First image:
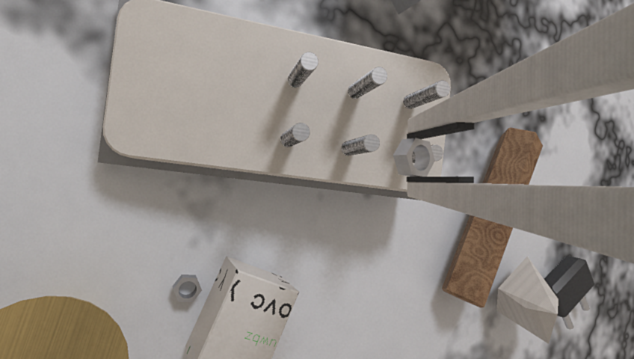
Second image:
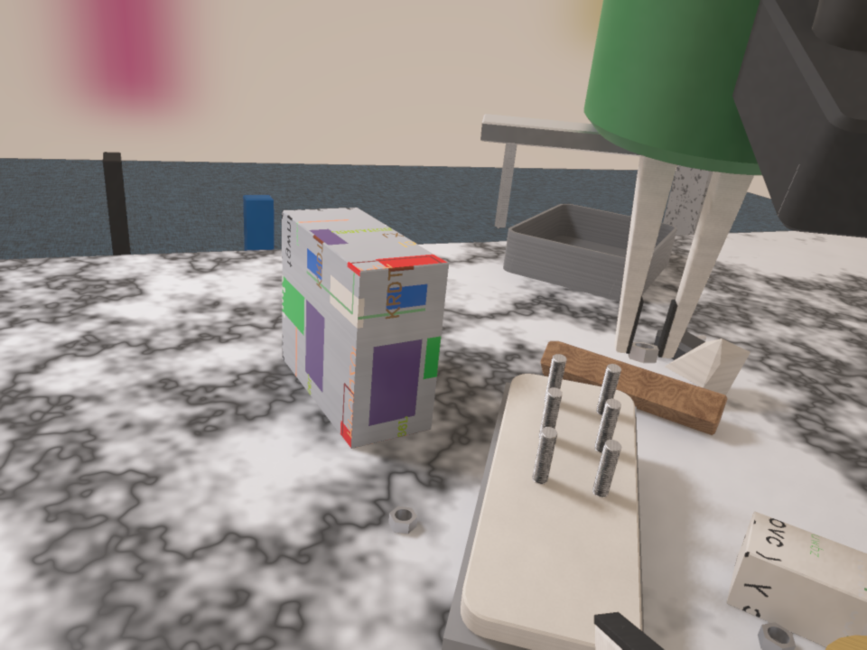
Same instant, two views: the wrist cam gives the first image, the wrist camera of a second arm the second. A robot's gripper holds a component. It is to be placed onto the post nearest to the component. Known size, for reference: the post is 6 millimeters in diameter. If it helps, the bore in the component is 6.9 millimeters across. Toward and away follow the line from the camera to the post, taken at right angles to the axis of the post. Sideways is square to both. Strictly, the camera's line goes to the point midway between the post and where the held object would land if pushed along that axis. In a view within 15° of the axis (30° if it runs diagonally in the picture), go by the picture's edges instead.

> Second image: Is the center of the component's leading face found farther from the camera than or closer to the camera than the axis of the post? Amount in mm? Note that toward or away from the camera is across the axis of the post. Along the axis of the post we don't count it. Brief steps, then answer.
The second image: leading end at (641, 359), post at (613, 403)
The first image: leading end at (406, 158), post at (372, 142)
Let g be the gap along the axis, d the offset away from the second image's camera, and s the offset to the right in the second image
s ≈ 5.4 mm
In the second image it looks 18.3 mm out along the axis: 0.8 g + 0.6 d - 0.01 s = 18.3
In the first image it looks 8.3 mm out along the axis: 0.4 g + 0.8 d - 0.45 s = 8.3
Solving: g = 20.6 mm, d = 3.1 mm
=> farther, 3.1 mm
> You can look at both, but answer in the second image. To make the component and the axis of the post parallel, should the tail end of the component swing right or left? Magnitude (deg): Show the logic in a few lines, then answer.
Leading end at (641, 359)
10 mm back along its center line: (646, 332)
If it were straight, that would be at (648, 336)
The difference has a component of 2.1 px left
At about 2.91 px/mm, that's 2.1 / 2.91 = 0.7 mm
Its tail end leans asin(0.7 / 10) = 4° that way, so its leading end points right
=> right, 4°
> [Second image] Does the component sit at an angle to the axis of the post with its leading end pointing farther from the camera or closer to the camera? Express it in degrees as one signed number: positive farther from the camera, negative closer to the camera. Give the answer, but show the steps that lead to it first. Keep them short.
If it were straight, the component would be seen about 58° from end-on
It's seen about 75° from end-on
Its tail end leans 75 - 58 = 17° farther from the camera, so its leading end points closer to the camera
=> -17
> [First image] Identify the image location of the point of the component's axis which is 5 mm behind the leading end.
(420, 157)
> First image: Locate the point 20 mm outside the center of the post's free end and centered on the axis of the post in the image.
(400, 136)
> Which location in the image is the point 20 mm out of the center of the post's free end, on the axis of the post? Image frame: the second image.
(625, 360)
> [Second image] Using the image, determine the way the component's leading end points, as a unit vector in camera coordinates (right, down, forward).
[-0.11, 0.96, 0.26]
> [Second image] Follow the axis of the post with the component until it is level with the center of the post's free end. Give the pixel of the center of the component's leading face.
(629, 402)
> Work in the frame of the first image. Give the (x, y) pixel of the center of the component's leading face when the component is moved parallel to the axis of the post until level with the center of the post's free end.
(376, 161)
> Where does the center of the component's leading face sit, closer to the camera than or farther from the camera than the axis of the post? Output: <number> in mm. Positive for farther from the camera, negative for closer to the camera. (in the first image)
0.5
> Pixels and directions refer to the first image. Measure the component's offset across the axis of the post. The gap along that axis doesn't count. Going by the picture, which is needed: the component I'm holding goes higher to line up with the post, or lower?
higher
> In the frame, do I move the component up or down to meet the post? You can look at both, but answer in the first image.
up
